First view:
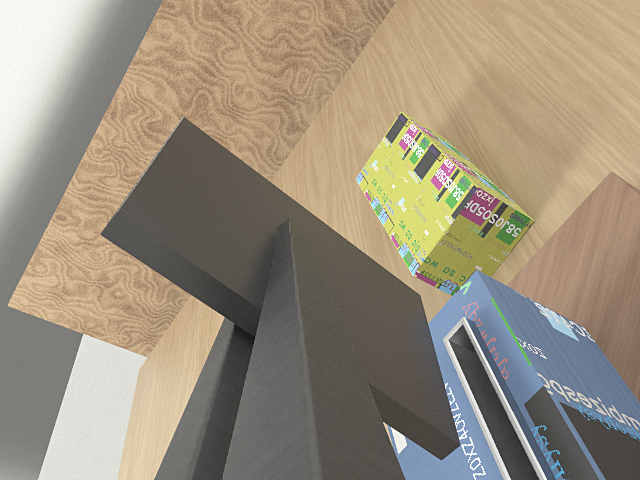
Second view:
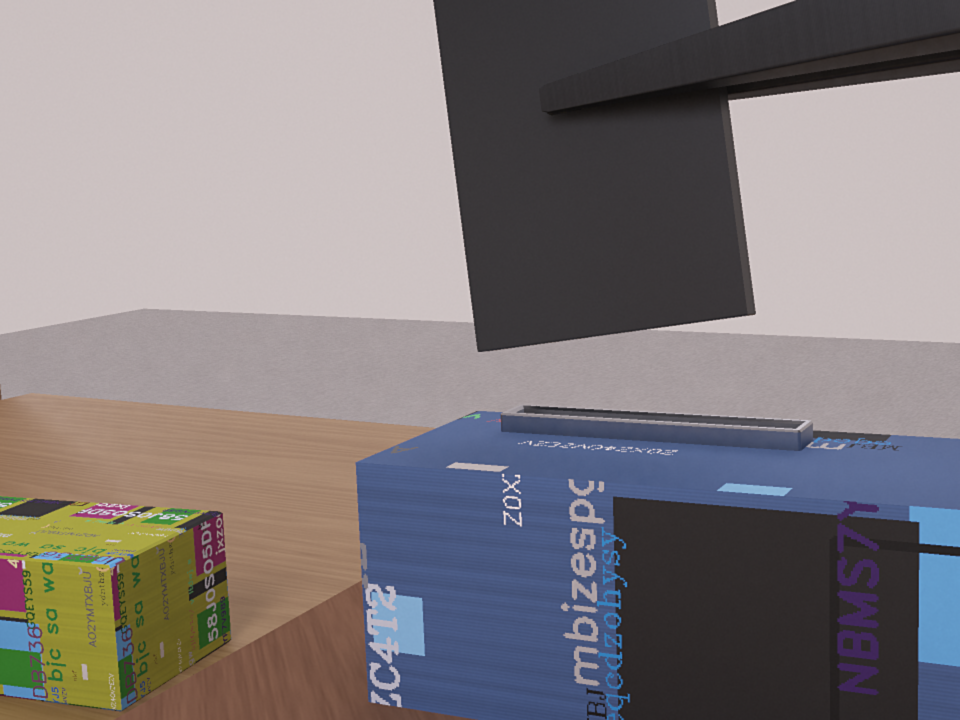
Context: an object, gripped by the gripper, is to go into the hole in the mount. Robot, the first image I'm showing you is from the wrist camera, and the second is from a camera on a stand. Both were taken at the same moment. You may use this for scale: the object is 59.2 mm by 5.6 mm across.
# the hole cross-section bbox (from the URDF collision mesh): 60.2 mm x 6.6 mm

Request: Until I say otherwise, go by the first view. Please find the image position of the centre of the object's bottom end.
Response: (429, 365)

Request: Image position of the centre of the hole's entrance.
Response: (490, 409)

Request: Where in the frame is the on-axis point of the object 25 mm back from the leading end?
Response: (354, 311)

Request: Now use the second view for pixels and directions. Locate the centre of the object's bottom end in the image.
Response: (611, 334)

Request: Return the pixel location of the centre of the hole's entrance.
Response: (651, 416)

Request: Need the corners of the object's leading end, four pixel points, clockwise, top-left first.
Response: (477, 352), (747, 315), (756, 314), (489, 351)

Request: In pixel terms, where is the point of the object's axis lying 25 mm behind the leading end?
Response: (596, 212)

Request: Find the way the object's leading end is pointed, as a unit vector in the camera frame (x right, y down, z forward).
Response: [0.13, 0.99, -0.01]

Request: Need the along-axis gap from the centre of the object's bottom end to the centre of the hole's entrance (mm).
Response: 17

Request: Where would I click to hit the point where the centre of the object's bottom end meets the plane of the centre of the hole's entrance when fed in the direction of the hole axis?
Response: (613, 414)

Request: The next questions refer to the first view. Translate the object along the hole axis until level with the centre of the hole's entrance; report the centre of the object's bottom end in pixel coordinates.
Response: (478, 386)

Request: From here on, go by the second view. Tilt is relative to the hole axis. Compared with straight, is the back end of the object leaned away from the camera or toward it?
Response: Away from the camera

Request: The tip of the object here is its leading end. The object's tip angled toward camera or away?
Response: toward

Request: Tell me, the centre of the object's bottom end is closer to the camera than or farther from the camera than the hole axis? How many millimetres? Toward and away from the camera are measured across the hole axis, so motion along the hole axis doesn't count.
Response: 3 mm farther

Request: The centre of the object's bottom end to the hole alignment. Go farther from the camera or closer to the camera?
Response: closer

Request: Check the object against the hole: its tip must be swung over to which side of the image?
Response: Left

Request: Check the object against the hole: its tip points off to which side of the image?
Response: Right

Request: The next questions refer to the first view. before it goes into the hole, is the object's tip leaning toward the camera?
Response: yes

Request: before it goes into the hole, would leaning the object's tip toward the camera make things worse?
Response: yes
